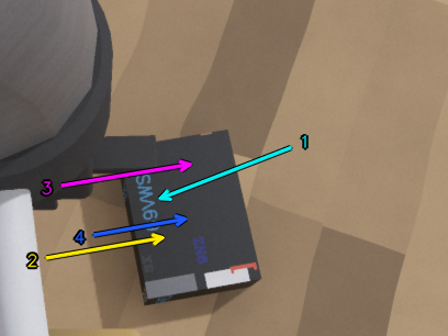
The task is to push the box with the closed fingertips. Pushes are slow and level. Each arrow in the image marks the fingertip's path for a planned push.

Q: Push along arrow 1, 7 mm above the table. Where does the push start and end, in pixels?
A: From (290, 148) to (160, 198)

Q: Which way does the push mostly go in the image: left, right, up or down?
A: left

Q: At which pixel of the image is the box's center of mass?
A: (185, 218)

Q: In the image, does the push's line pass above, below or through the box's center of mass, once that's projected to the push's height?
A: Above it

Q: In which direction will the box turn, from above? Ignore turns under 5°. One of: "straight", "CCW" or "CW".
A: CCW
